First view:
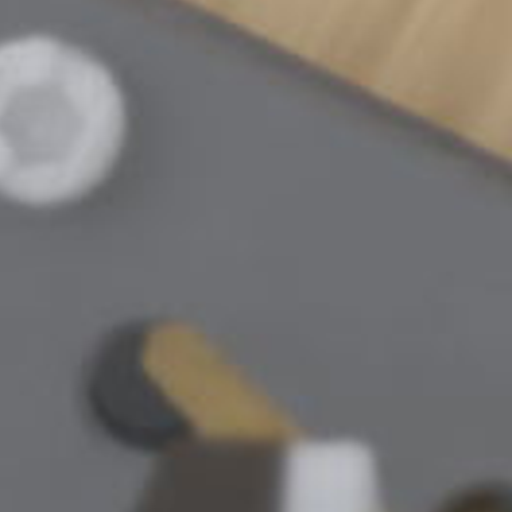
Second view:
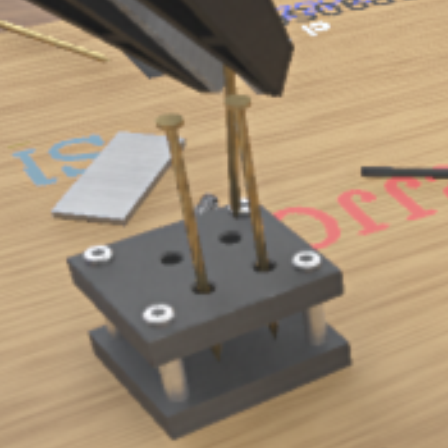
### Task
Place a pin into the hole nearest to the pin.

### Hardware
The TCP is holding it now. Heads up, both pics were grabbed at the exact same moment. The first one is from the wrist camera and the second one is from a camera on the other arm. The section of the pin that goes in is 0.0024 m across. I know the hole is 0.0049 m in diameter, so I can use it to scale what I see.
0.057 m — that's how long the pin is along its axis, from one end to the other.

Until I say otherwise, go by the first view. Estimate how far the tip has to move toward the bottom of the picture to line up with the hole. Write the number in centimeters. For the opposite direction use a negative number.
0.28

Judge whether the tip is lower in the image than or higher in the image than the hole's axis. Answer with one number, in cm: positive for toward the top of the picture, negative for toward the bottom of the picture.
0.28

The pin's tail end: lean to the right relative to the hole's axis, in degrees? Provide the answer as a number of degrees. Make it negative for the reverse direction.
13

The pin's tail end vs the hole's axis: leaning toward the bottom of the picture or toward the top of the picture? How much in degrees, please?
down, 7°

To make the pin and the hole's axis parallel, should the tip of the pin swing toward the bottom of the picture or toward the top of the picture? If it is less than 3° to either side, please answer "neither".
down

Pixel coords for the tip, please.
(153, 332)

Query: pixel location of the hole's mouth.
(153, 393)

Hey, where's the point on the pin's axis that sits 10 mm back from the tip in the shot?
(219, 400)

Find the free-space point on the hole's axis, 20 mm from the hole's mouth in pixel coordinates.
(158, 479)

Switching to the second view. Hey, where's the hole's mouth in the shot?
(230, 237)

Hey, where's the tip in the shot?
(235, 219)

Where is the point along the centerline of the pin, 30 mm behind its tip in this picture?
(230, 106)

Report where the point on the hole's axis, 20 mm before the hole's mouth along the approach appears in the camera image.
(215, 153)

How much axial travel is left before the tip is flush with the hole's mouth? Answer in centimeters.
0.32 cm

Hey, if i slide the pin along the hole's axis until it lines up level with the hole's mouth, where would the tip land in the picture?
(238, 231)

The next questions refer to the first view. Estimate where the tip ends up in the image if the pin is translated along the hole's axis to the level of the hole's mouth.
(152, 321)

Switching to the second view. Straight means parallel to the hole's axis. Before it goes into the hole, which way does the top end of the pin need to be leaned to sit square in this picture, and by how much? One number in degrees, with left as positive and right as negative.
6°

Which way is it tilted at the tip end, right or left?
left
